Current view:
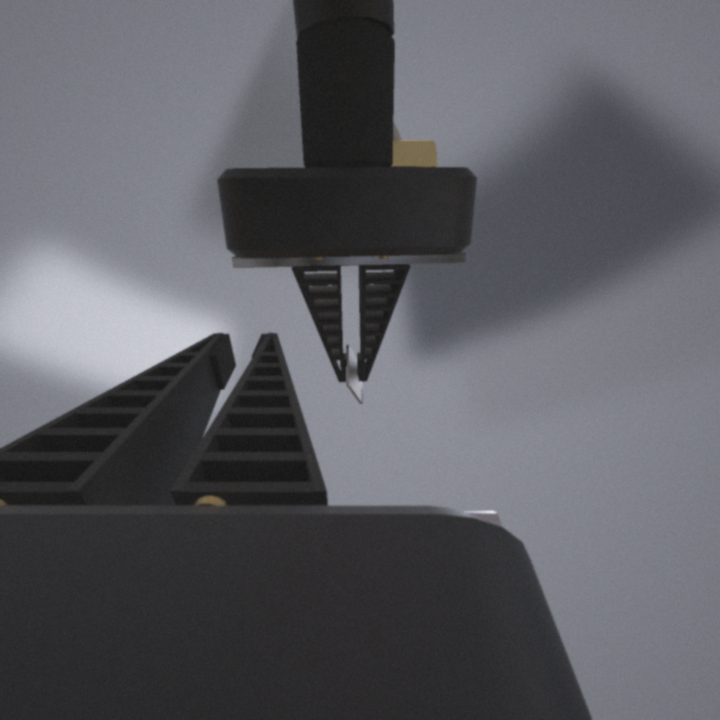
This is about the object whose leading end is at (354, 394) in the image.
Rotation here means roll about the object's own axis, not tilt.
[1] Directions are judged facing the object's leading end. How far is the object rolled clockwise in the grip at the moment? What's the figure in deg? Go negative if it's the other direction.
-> -22
